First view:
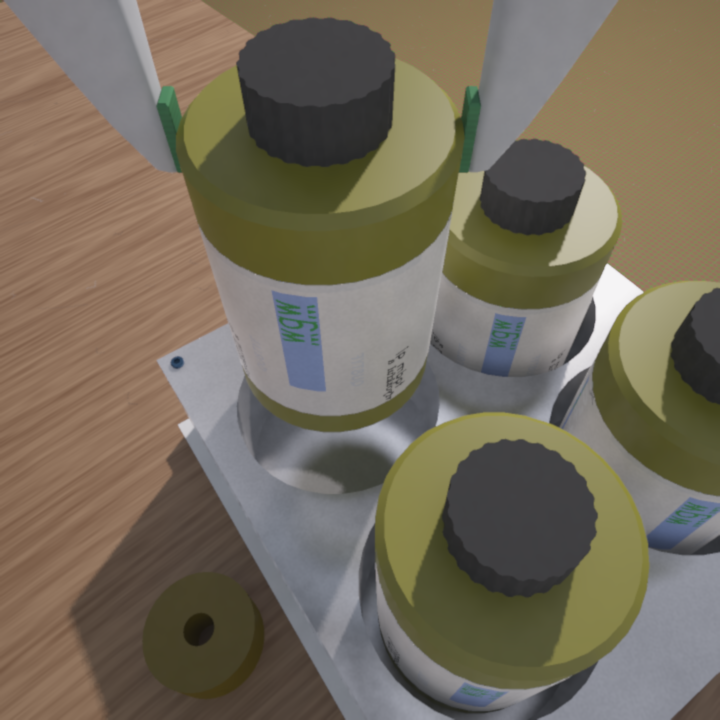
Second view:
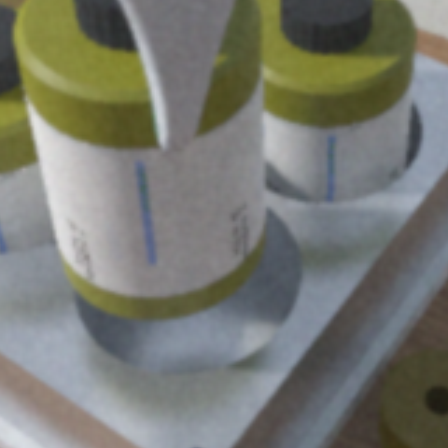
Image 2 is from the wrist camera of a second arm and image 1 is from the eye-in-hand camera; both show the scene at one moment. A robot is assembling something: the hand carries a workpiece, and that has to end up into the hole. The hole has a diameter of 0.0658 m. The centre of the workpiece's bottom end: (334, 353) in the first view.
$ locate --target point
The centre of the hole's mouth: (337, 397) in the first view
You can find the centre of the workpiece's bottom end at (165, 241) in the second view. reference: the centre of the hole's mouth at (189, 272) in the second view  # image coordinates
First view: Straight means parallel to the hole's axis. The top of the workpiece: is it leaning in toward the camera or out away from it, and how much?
In toward the camera, 2 degrees
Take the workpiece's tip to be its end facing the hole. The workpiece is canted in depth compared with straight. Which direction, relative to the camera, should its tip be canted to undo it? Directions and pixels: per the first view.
Toward the camera
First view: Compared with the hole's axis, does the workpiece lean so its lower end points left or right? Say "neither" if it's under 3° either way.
neither
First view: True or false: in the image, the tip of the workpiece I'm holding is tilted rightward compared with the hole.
False
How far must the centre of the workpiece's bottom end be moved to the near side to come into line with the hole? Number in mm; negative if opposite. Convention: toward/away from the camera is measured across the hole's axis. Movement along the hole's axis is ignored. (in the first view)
5.4
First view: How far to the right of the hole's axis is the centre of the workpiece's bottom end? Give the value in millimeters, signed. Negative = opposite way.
0.8
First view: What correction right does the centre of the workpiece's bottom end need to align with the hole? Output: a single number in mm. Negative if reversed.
-0.8
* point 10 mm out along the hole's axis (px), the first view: (335, 381)
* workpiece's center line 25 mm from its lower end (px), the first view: (331, 301)
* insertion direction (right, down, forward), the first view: [0.03, 0.57, 0.82]
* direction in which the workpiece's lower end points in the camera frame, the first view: [0.00, 0.55, 0.84]
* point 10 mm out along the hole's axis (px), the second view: (186, 251)
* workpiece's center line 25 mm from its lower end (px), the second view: (158, 179)
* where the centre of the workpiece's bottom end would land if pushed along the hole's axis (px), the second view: (170, 278)
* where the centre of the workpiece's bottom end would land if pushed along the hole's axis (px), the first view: (338, 383)
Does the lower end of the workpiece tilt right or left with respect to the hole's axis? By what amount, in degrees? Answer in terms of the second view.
1° left
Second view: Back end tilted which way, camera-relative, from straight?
Away from the camera.
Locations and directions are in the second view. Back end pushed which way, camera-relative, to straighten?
Toward the camera.
